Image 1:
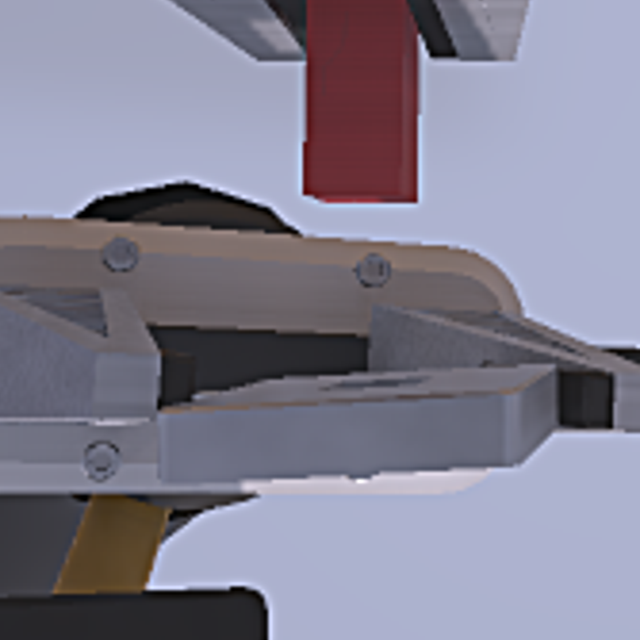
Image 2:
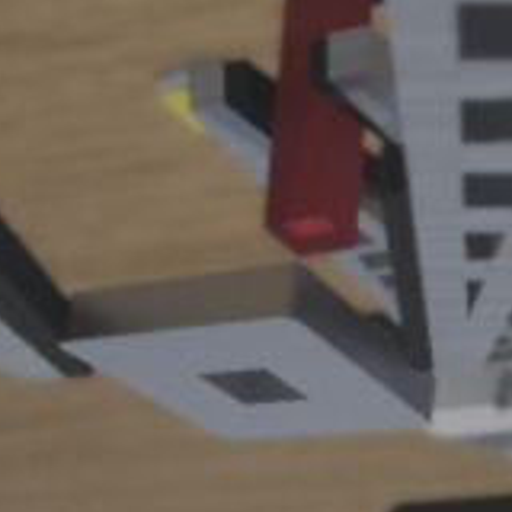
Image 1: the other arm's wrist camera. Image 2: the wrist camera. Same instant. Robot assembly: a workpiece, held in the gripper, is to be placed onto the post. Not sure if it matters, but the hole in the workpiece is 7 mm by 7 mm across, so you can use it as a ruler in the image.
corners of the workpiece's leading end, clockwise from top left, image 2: (64, 290), (301, 257), (441, 377), (234, 395)
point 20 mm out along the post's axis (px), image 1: (355, 497)
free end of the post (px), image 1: (361, 198)
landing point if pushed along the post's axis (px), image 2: (274, 206)
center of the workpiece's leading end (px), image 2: (262, 336)
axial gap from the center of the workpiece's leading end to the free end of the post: 0.013 m
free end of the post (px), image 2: (310, 237)
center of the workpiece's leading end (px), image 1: (377, 383)
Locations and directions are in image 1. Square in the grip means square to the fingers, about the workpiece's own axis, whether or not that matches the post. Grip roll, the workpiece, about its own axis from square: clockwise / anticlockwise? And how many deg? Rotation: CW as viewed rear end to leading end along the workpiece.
25° anticlockwise
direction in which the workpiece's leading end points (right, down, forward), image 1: [-0.06, -1.00, 0.06]
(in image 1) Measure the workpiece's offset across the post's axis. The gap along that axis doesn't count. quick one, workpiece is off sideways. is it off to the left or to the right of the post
to the right
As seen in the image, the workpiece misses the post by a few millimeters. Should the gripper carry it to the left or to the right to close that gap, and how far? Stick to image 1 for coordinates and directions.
To the left, 1 mm
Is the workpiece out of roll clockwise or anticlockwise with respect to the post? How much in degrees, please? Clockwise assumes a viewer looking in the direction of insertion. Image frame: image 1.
3° anticlockwise
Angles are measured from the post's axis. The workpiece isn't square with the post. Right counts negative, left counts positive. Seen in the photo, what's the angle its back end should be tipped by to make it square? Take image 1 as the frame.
4°
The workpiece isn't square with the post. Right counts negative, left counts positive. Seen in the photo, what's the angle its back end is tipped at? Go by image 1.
-4°
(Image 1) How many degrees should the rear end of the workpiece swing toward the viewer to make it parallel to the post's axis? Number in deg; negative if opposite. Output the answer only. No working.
+1
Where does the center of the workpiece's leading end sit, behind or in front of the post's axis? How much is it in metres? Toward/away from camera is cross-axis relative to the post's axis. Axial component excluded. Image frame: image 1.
0.006 m behind
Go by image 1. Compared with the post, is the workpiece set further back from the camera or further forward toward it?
Further back
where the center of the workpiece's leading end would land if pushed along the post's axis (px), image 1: (380, 205)
